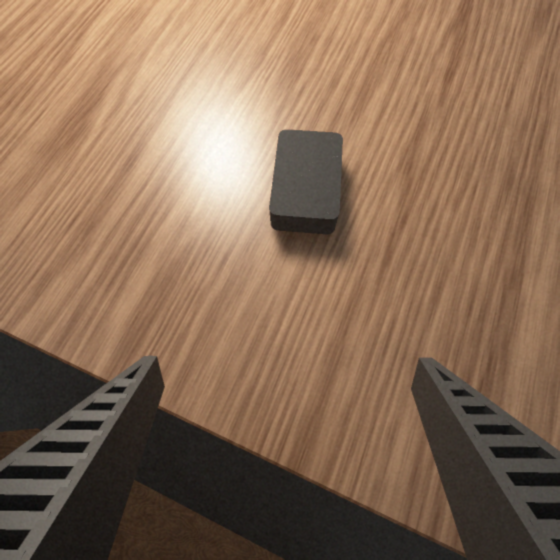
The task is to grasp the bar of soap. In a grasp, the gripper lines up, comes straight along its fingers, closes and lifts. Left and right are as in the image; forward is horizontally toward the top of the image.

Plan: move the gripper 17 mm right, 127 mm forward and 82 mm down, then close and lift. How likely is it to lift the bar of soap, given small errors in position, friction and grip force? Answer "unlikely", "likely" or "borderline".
borderline

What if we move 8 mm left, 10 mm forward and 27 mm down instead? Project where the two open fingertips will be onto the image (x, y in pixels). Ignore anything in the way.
(168, 355) and (372, 356)

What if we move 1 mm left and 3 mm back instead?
(157, 380) and (413, 382)

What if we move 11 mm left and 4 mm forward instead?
(132, 361) and (382, 363)

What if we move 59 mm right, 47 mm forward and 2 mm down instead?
(317, 255) and (542, 255)
